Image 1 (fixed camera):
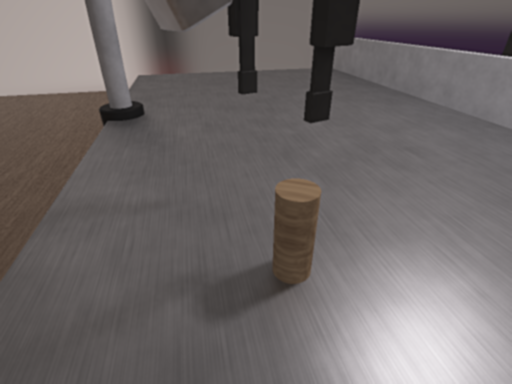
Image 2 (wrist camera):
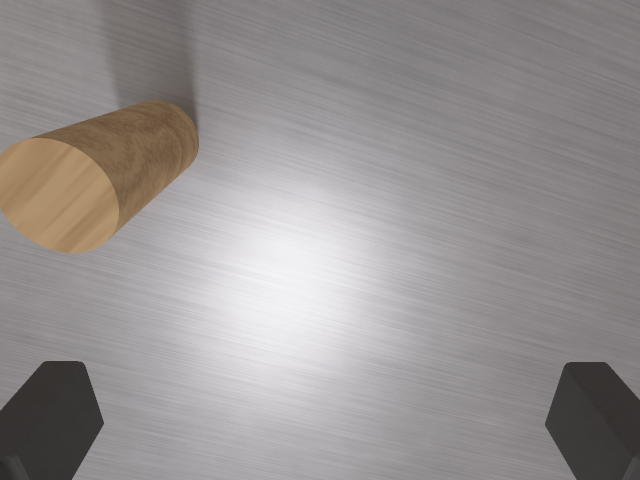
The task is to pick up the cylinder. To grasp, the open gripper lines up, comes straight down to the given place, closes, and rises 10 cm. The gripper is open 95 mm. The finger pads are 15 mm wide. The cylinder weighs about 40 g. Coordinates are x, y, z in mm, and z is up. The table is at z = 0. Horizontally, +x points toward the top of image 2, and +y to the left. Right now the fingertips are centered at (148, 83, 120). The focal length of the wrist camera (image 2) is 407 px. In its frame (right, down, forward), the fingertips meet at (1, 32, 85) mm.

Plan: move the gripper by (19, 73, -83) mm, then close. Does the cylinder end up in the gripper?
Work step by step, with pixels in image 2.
Open fingertips: (0, 183) and (255, 183)
Their height above the table: 37 mm
Way in: clear.
The fingers overlap it by 42 mm from their tips.
Width at the pads: 31 mm
Once gripped, the pads press on it about 5° from head-on.
Weight: about 40 g
Center of mass: (122, 161), 10 mm horizontally from the middle of where it's gripped
The pads can hold that.
Answer: Yes

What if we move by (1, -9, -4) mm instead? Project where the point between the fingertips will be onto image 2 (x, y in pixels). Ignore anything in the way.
(365, 375)

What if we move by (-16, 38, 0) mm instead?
(155, 446)
